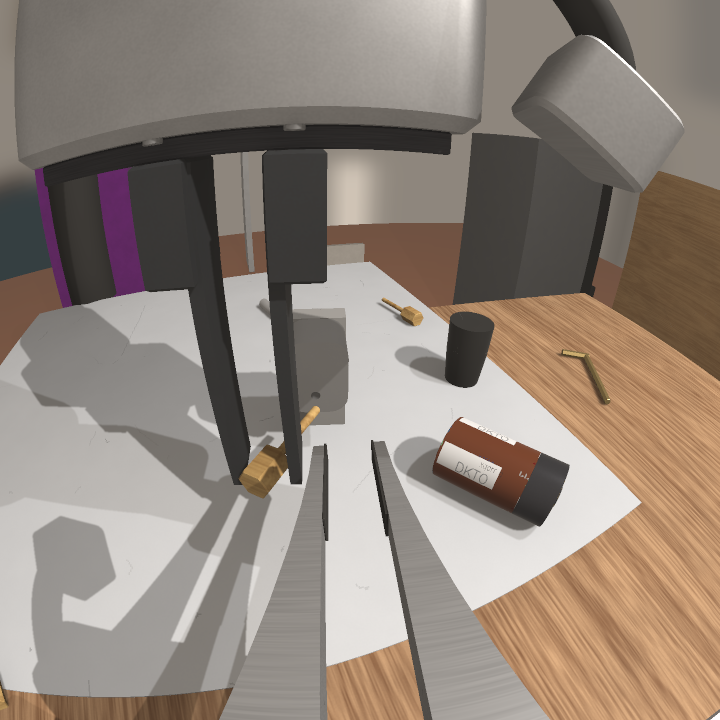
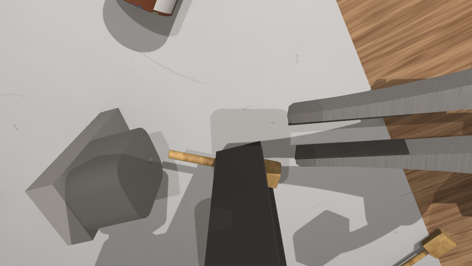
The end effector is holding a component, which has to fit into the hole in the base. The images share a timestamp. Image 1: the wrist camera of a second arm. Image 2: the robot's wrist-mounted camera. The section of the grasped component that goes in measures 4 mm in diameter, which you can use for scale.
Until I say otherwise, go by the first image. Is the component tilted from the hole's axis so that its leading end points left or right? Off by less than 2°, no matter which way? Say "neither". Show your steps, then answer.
Leading end at (316, 409)
50 mm back along its center line: (256, 481)
If it were straight, that would be at (319, 495)
The difference has a component of 63.1 px left
At about 2.68 px/mm, that's 63.1 / 2.68 = 23.5 mm
Its rear end leans asin(23.5 / 50) = 28° that way, so its leading end points right
So: right
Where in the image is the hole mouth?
(315, 395)
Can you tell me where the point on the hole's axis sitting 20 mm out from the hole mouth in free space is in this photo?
(316, 423)
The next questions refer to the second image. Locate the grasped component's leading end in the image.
(169, 153)
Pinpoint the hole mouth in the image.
(149, 159)
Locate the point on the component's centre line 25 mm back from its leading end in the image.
(221, 164)
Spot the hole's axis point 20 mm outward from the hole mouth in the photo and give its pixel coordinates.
(189, 149)
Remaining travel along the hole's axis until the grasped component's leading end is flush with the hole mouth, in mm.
9.7 mm
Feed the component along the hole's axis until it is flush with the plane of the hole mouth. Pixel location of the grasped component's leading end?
(149, 158)
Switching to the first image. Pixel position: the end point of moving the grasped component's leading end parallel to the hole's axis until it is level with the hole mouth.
(316, 396)
